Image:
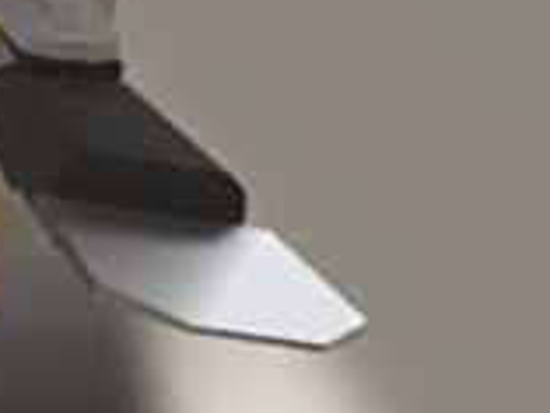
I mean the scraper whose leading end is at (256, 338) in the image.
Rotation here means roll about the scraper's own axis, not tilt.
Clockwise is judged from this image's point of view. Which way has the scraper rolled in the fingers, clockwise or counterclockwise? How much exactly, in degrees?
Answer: 6 degrees clockwise
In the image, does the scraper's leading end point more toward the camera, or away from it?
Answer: toward
